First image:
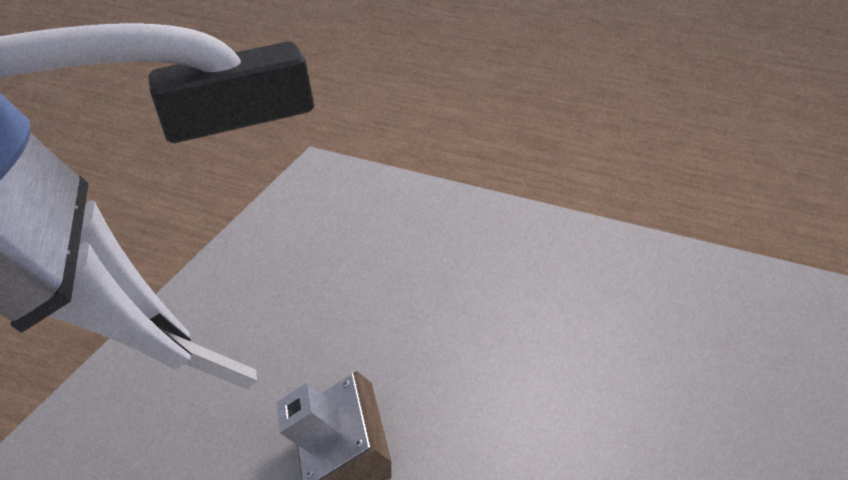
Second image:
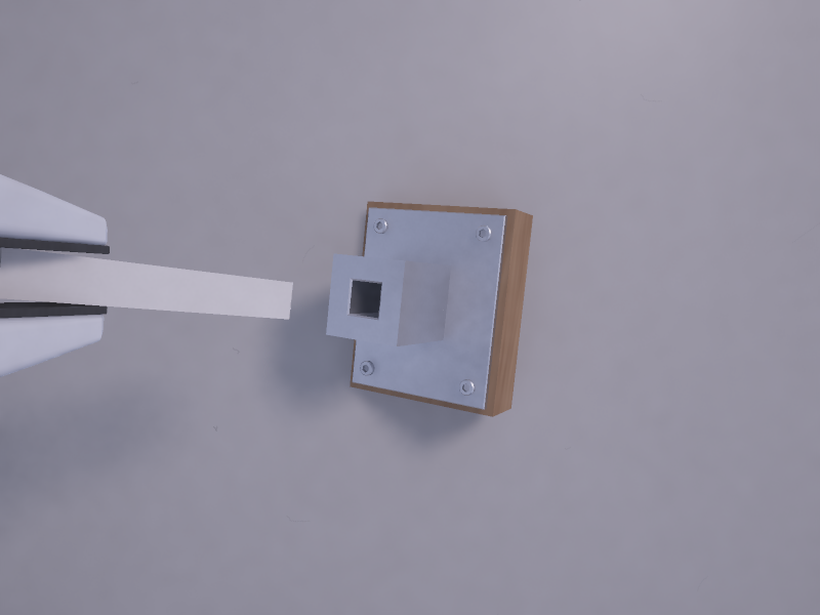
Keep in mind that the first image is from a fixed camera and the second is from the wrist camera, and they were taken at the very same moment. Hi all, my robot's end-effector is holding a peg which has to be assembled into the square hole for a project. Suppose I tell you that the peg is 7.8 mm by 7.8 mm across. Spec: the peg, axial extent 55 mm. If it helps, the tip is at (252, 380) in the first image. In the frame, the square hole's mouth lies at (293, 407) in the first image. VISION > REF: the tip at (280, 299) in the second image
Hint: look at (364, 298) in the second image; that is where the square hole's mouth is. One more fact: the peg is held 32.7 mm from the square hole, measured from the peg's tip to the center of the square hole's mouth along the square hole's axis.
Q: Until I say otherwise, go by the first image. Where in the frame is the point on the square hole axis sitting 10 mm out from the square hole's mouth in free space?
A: (281, 398)
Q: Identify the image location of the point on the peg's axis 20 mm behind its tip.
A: (219, 366)
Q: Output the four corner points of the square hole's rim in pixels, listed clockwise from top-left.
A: (286, 405), (298, 397), (300, 409), (287, 417)
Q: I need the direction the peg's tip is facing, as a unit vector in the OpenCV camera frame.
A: [0.73, 0.45, 0.51]
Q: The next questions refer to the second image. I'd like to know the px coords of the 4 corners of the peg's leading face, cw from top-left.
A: (272, 280), (293, 282), (289, 319), (268, 316)
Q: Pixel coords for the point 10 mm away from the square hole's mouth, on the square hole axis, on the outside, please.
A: (342, 299)
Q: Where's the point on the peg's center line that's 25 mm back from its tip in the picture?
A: (171, 289)
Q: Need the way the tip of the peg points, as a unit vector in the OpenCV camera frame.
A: [0.68, 0.07, 0.73]
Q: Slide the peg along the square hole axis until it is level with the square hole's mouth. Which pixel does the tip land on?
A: (361, 299)
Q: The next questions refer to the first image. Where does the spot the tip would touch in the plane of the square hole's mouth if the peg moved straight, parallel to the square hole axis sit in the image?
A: (292, 408)
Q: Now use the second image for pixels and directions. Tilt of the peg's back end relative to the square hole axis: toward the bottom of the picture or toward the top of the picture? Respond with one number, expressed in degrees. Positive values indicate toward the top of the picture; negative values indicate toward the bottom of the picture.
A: 5
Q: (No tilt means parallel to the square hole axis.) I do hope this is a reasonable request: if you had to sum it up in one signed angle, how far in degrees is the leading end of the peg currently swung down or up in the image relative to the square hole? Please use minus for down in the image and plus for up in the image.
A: -5°
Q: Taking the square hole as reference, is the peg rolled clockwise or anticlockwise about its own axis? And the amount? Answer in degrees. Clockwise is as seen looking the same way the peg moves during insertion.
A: Anticlockwise, 2°
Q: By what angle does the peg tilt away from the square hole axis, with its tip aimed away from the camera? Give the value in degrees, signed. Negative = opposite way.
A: -15
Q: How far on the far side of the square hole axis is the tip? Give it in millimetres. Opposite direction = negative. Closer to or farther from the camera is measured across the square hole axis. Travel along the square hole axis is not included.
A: 0.8
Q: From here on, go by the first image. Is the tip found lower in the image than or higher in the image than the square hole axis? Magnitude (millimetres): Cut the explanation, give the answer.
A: Lower, 0.8 mm
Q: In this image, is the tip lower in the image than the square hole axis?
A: Yes
